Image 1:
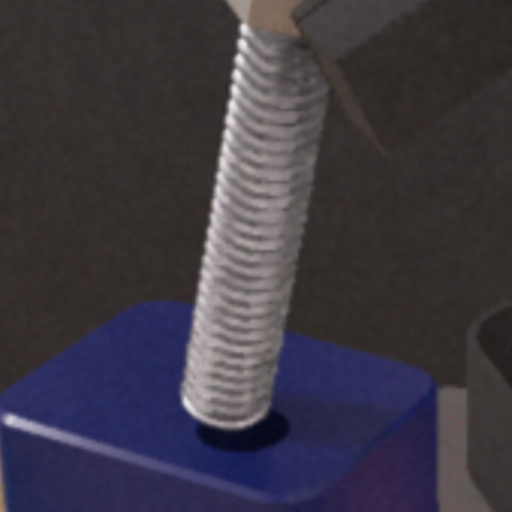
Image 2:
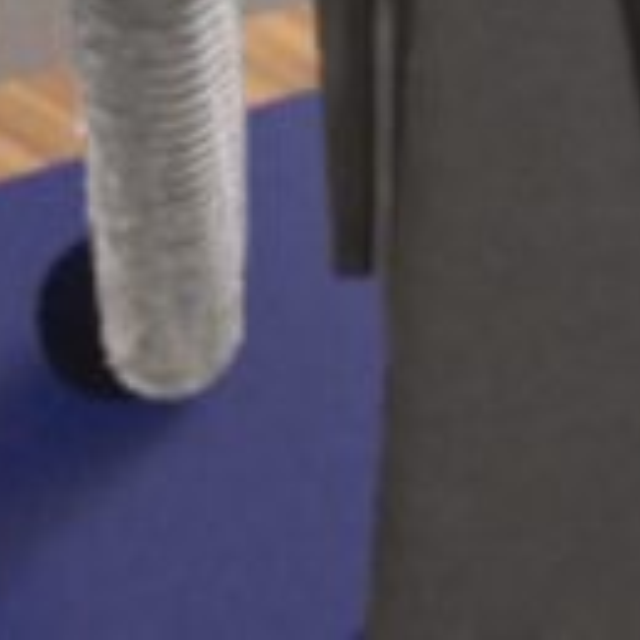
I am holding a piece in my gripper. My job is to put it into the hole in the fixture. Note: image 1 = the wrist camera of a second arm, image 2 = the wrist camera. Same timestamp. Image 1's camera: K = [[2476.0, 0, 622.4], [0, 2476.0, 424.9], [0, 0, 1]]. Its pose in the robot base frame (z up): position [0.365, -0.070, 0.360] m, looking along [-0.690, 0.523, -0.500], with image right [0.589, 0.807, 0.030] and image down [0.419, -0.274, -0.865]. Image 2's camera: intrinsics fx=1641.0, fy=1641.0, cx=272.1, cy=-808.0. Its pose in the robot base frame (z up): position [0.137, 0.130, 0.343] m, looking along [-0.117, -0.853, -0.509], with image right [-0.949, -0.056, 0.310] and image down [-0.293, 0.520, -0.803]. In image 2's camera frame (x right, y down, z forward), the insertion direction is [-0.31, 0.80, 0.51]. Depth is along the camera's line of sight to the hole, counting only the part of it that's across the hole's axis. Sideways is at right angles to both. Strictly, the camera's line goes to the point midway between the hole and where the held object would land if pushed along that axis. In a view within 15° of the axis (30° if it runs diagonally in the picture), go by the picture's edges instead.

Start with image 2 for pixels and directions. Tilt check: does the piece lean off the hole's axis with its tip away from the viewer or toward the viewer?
Away

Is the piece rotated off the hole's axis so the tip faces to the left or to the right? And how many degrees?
14 degrees right
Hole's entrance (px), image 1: [243, 428]
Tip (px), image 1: [225, 400]
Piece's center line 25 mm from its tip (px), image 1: [250, 261]
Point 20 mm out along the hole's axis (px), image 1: [236, 295]
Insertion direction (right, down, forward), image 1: [-0.03, 0.87, 0.50]
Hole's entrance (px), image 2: [108, 315]
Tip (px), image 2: [173, 320]
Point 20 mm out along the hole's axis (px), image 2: [174, 199]
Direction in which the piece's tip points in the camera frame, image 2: [-0.01, 0.83, 0.55]
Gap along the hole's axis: 1.8 mm
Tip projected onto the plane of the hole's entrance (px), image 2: [167, 330]
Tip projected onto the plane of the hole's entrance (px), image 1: [225, 412]
